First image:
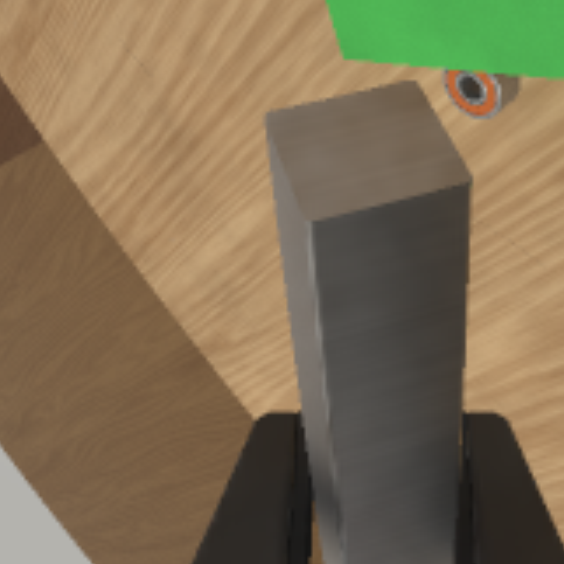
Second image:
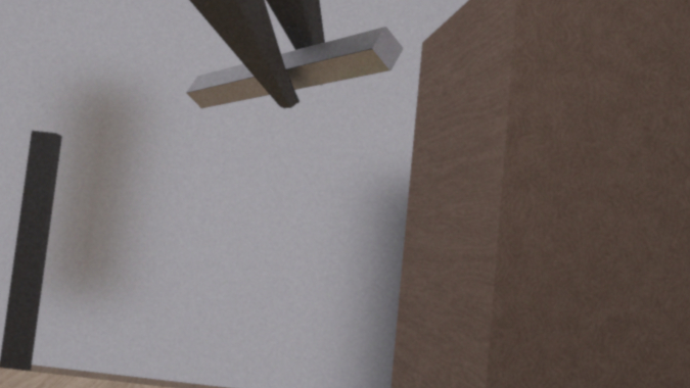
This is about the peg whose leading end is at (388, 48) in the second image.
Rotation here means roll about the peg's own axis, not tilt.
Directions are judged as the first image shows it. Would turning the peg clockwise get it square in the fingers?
Yes
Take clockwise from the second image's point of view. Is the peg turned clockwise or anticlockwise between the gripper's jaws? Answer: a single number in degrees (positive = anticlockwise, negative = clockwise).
19
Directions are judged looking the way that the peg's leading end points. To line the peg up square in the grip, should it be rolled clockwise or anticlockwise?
Anticlockwise
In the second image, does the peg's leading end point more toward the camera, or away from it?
Toward
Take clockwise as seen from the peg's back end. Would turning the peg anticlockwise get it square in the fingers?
Yes
